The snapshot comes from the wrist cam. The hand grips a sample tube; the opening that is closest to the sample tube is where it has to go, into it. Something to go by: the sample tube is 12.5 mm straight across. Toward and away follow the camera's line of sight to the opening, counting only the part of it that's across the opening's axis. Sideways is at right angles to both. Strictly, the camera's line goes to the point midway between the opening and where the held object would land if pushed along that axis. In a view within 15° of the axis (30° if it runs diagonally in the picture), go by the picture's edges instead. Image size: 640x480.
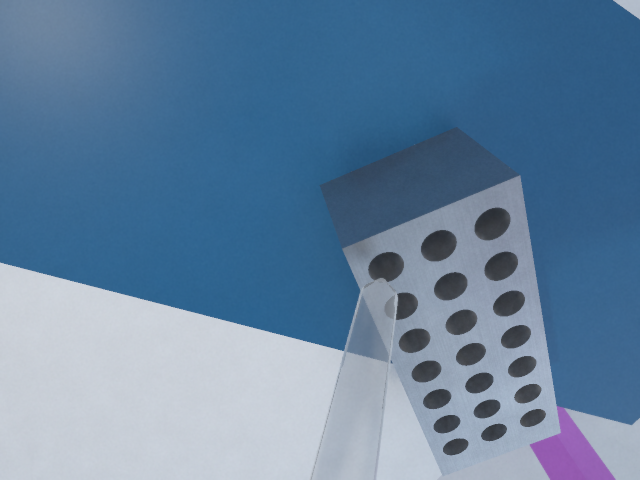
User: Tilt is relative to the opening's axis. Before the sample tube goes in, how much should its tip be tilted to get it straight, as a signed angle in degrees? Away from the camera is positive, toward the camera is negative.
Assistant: -16°
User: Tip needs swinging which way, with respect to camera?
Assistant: Toward the camera.
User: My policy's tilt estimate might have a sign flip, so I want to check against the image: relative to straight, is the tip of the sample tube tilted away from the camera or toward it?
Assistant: The tip is tilted away from the camera.
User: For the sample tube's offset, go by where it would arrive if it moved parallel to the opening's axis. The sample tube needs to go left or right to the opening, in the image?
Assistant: Right
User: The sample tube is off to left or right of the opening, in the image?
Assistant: Left
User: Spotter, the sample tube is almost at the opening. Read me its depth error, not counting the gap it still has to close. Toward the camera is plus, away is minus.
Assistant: +2.1 mm
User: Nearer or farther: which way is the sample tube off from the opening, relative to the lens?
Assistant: Nearer
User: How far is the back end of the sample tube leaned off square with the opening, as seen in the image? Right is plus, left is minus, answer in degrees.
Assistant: -16°
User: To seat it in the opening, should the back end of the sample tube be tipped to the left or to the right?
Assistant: right
